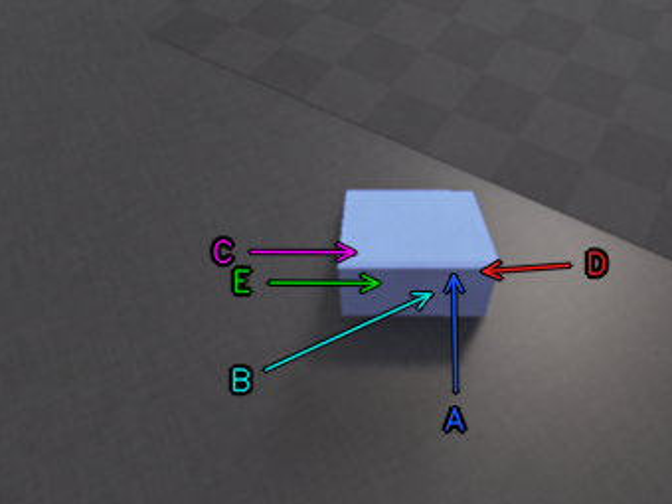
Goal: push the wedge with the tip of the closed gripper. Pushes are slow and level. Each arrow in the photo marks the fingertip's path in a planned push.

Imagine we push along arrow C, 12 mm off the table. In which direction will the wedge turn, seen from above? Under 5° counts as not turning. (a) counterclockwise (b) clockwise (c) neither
c
